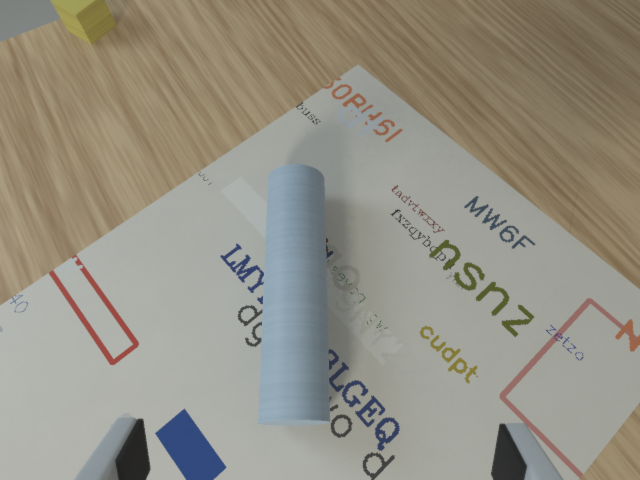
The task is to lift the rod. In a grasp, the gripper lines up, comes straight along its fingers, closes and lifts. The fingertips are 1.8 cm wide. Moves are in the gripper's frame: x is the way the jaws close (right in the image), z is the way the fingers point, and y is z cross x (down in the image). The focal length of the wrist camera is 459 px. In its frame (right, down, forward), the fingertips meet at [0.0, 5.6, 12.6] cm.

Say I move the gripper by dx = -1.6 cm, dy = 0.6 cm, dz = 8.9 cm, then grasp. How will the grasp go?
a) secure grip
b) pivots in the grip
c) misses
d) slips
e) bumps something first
d
